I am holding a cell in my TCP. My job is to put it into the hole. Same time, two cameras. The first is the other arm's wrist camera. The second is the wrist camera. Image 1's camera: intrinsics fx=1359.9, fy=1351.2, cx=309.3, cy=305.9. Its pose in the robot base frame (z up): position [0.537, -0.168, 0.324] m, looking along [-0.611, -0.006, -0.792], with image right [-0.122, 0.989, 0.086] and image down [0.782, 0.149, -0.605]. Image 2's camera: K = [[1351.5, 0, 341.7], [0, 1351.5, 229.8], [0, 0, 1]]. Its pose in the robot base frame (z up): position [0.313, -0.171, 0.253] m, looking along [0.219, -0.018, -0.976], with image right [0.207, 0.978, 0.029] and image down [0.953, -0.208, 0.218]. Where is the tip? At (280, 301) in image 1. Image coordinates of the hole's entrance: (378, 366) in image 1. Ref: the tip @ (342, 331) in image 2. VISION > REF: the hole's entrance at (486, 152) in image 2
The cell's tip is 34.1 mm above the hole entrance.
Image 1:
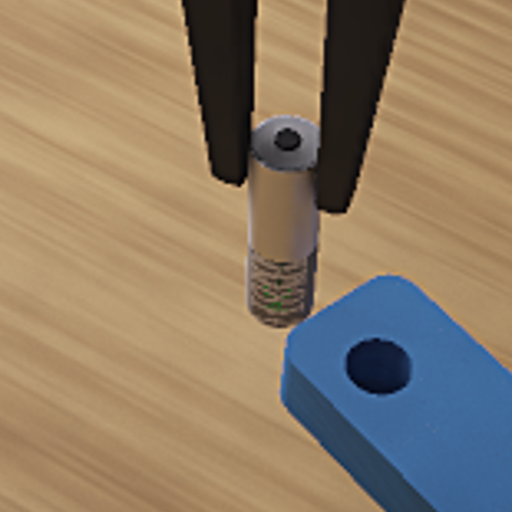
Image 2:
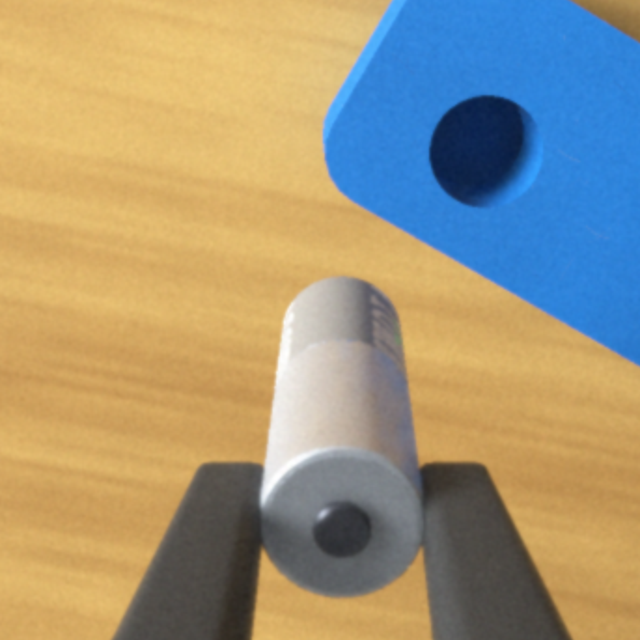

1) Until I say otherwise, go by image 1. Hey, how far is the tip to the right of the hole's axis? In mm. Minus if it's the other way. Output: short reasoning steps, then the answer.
Tip at (280, 301), hole at (378, 366)
Gap along the axis ≈ 34.1 mm
Pushed straight in, it lands at (269, 390)
Its miss has a component of 103.5 px to the left
Scale that way ≈ 4.26 px/mm
Offset = 103.5 / 4.26 = 24.3 mm
Final answer: -24.3
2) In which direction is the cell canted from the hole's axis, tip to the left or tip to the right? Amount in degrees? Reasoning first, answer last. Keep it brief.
Tip at (280, 301)
50 mm back along its center line: (287, 142)
If it were straight, that would be at (298, 137)
The difference has a component of 9.8 px to the left
At about 5.47 px/mm, that's 9.8 / 5.47 = 1.8 mm
Its tail end leans asin(1.8 / 50) = 2° that way, so its tip points to the right
Final answer: 2 degrees right
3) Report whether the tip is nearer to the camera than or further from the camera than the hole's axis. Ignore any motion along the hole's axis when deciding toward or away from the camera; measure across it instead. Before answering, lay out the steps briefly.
Image 1: tip at (280, 301), hole at (378, 366)
Image 2: tip at (342, 331), hole at (486, 152)
Let g be the gap along the axis, d the offset away from image 1's camera, and s the offset to the right in image 1
s ≈ -24.3 mm
In image 1 it looks 8.9 mm out along the axis: 0.58 g + 0.81 d + 0.05 s = 8.9
In image 2 it looks 5.9 mm out along the axis: 0.21 g - 0.85 d + 0.48 s = 5.9
Solving: g = 34.4 mm, d = -12.2 mm
Final answer: nearer
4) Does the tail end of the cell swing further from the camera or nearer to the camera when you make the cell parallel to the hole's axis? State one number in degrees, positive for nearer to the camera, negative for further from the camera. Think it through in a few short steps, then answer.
If it were straight, the cell would be seen about 38° from end-on
It's seen about 36° from end-on
Its tail end leans 38 - 36 = 2° nearer to the camera, so its tip points further from the camera
Final answer: -2
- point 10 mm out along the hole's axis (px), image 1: (384, 341)
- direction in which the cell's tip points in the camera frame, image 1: [-0.05, 0.58, 0.81]
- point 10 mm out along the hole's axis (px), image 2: (495, 163)
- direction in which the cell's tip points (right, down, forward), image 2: [0.00, -0.26, 0.97]
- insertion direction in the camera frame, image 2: [-0.03, -0.22, 0.98]
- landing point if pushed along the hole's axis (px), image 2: (335, 263)
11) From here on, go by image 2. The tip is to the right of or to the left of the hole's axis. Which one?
left
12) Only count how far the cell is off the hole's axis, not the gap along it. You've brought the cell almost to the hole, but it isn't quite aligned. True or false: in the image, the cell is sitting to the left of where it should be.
True
